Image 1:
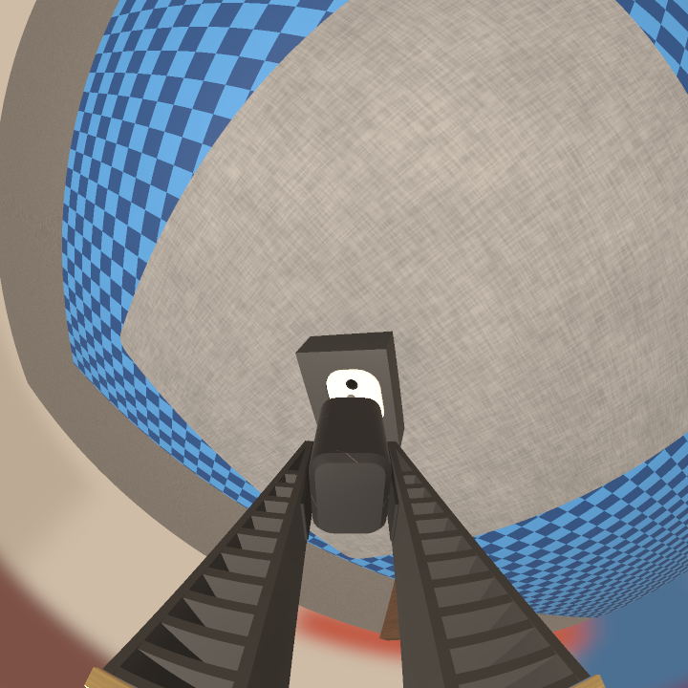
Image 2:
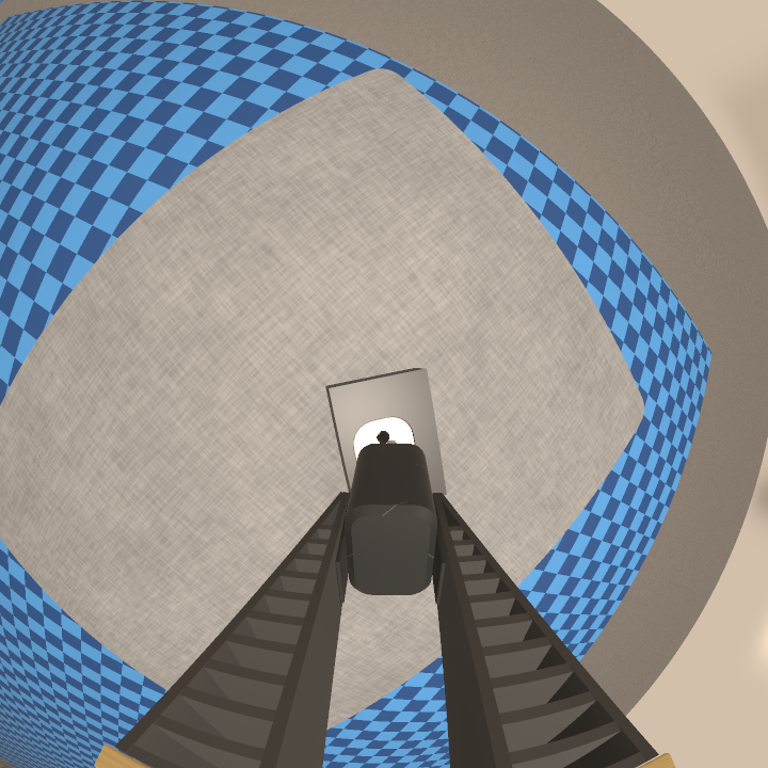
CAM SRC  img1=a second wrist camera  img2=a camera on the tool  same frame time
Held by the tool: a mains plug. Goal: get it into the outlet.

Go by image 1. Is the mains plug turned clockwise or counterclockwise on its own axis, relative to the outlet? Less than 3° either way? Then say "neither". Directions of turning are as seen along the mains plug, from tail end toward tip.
clockwise

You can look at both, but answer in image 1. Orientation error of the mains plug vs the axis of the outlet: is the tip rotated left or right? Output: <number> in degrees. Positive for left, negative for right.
11

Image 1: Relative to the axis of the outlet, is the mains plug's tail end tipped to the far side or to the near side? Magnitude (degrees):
near side, 17°

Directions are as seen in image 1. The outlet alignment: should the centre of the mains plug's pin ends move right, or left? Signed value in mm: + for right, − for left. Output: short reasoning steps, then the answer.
Tip at (350,415), outlet at (355,399)
Gap along the axis ≈ 12.9 mm
Pushed straight in, it lands at (357,400)
Its miss has a component of 2.3 px right
Scale that way ≈ 1.91 px/mm
Offset = 2.3 / 1.91 = 1.2 mm
So: -1.2
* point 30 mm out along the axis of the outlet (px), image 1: (337,438)
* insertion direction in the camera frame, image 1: [0.29, -0.44, 0.85]
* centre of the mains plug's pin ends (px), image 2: (391,463)
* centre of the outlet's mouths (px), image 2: (386,456)
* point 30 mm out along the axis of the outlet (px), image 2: (406,474)
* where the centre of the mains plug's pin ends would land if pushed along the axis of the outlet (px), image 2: (384,456)

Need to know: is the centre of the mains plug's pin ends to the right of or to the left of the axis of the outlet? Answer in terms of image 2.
left

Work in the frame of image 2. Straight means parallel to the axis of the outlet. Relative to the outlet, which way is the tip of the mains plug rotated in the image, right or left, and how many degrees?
Right, 15 degrees

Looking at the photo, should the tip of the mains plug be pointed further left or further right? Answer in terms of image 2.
It should be pointed further left.
